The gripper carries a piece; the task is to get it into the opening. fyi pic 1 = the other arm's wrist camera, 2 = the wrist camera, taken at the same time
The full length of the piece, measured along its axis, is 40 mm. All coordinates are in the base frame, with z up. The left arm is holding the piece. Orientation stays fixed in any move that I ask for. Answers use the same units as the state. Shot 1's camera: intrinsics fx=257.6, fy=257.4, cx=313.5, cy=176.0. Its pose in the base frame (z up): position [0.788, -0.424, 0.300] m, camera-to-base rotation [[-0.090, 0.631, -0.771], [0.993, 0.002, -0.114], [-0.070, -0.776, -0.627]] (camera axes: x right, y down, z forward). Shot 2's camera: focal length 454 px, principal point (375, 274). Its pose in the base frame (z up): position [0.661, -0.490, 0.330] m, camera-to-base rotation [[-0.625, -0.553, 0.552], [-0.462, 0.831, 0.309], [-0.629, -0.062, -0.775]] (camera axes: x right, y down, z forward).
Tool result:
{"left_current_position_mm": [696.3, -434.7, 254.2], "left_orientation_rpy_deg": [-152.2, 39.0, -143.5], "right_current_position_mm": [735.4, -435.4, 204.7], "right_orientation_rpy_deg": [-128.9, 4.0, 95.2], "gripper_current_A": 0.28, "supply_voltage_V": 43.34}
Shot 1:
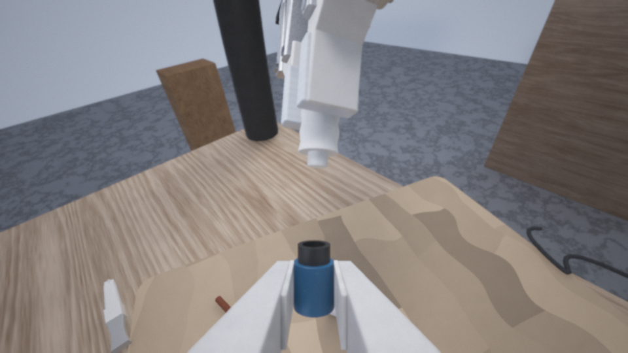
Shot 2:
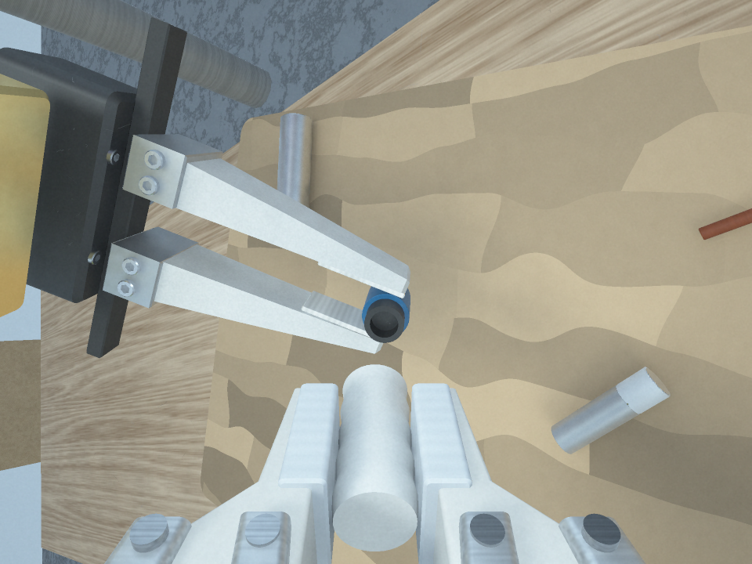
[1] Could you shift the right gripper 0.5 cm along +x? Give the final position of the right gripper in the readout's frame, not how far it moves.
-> [740.4, -435.4, 204.7]
